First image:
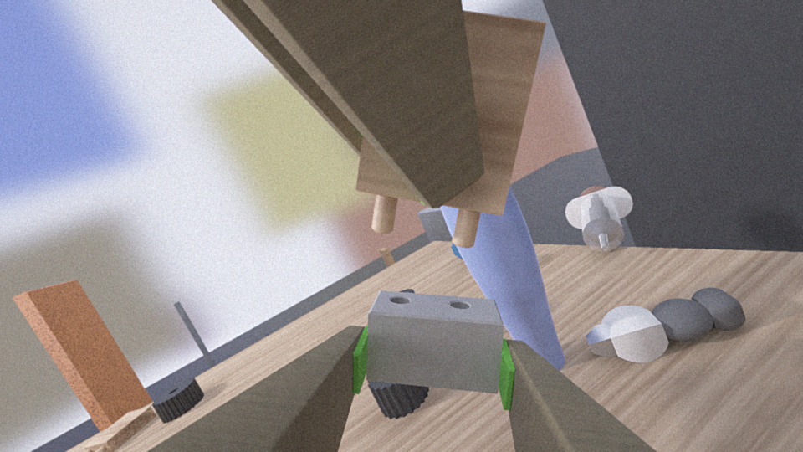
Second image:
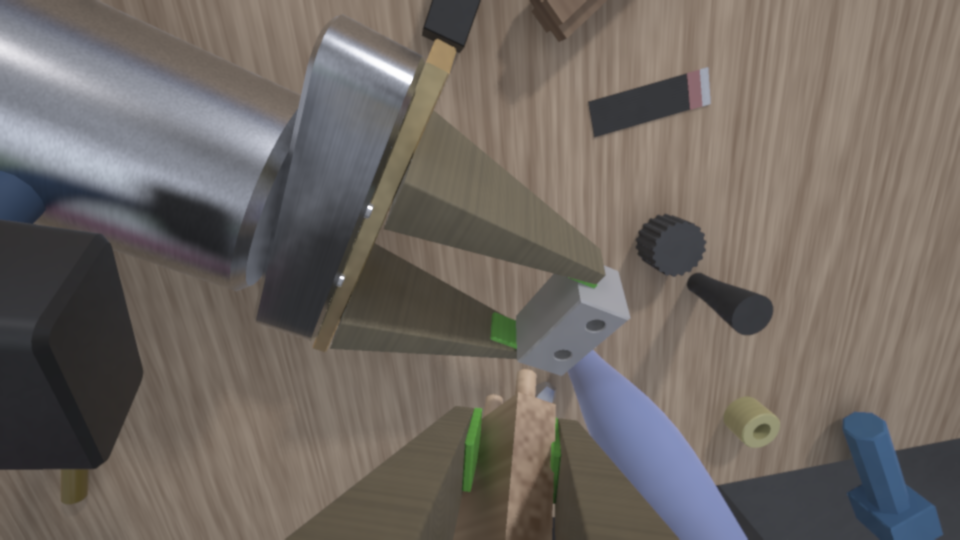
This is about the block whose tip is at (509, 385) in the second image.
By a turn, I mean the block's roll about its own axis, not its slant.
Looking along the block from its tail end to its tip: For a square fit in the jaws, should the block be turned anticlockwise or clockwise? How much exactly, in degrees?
Anticlockwise, 26.2°
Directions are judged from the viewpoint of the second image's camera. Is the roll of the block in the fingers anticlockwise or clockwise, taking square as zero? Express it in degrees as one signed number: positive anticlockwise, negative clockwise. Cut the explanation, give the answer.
-26.2
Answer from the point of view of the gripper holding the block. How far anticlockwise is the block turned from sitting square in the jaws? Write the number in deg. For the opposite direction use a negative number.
-26.2
